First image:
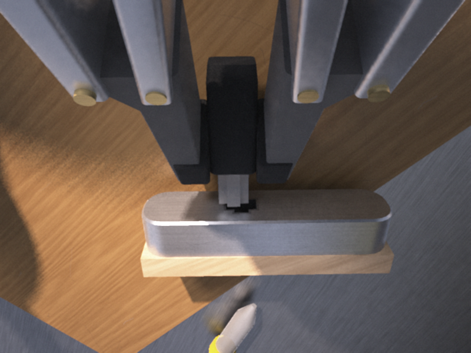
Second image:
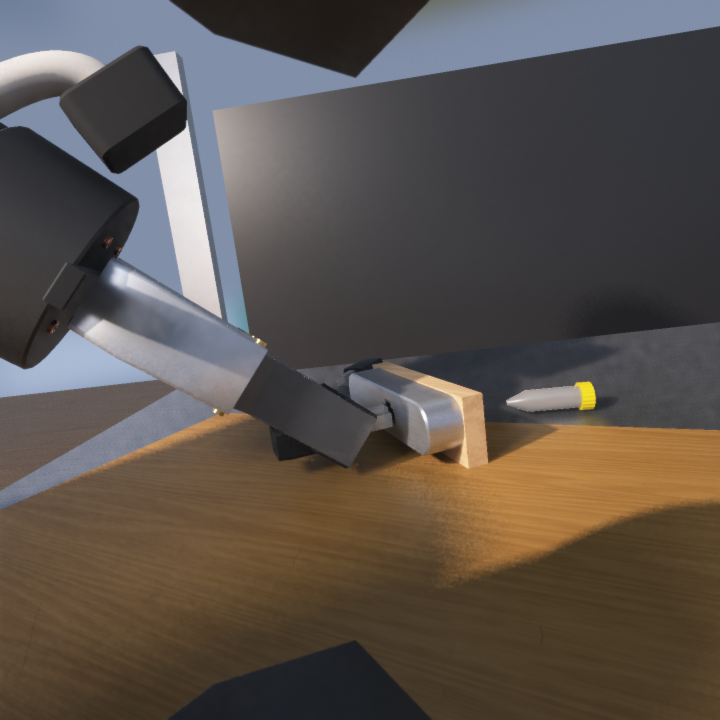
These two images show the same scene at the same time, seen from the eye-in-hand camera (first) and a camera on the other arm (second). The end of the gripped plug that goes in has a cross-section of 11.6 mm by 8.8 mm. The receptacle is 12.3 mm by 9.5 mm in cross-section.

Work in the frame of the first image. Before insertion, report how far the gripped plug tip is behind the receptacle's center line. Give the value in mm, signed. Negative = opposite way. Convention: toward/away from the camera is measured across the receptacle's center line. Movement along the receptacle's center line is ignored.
0.4

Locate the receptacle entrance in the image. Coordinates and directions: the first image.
(241, 204)

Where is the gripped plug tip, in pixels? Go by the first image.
(233, 199)

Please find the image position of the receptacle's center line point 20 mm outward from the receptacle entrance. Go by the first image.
(241, 160)

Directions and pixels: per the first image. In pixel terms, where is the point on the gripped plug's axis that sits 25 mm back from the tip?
(232, 142)

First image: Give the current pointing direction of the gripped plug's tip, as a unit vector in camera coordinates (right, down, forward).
[0.01, 0.87, 0.49]

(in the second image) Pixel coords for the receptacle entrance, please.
(389, 413)

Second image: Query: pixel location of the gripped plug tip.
(387, 416)

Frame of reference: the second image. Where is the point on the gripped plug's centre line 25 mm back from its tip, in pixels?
(337, 428)

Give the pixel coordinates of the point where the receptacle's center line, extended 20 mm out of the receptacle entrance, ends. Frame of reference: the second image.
(350, 422)

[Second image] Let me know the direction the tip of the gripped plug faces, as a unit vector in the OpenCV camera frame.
[0.94, -0.18, 0.30]

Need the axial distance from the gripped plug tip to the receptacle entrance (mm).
2.2

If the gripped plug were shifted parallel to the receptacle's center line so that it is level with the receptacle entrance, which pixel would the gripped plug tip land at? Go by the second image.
(391, 415)

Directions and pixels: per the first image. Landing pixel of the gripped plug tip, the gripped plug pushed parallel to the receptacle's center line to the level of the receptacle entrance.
(233, 204)

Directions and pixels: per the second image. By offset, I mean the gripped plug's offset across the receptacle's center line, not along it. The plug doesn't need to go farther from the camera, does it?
Yes, it does.
